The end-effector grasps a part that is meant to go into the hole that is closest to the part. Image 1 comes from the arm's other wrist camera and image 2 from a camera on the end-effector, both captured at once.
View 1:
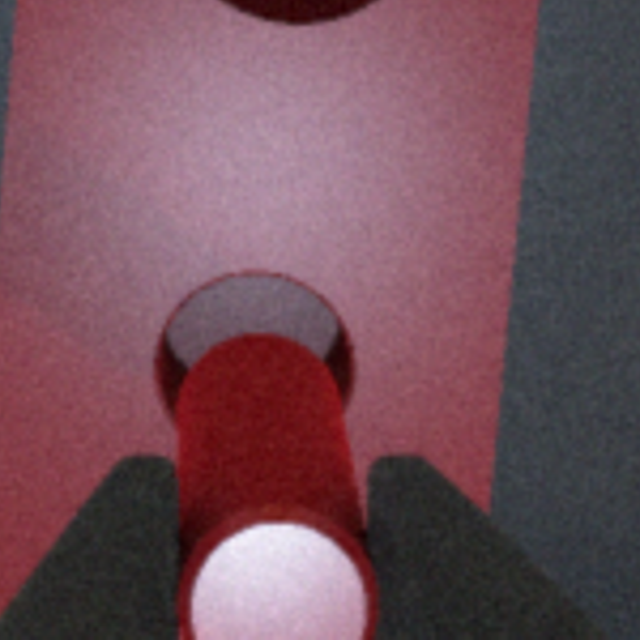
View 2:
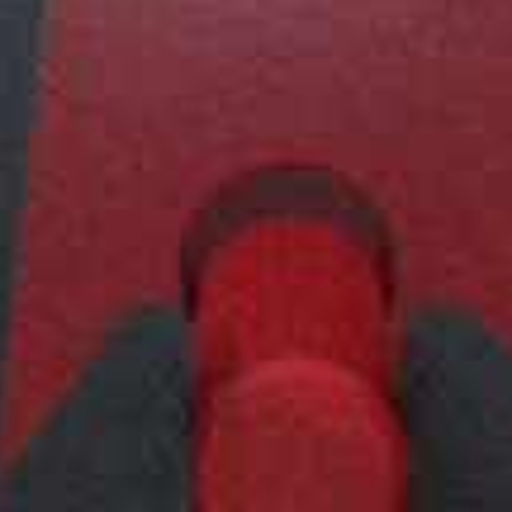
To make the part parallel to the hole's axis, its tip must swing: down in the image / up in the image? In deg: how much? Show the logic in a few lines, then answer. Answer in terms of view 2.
Tip at [290, 306]
30 mm back along its center line: [295, 435]
If it were straight, that would be at [301, 415]
The difference has a component of 19.9 px down in the image
At about 16.94 px/mm, that's 19.9 / 16.94 = 1.2 mm
Its back end leans asin(1.2 / 30) = 2° that way, so its tip points up in the image
Answer: down, 2°
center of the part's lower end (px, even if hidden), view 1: [258, 409]
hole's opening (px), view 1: [254, 370]
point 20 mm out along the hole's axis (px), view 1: [260, 467]
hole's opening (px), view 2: [288, 277]
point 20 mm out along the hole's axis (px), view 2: [295, 339]
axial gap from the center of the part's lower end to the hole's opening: 9.1 mm
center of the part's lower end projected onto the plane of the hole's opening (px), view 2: [287, 280]
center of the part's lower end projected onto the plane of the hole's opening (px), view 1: [256, 368]
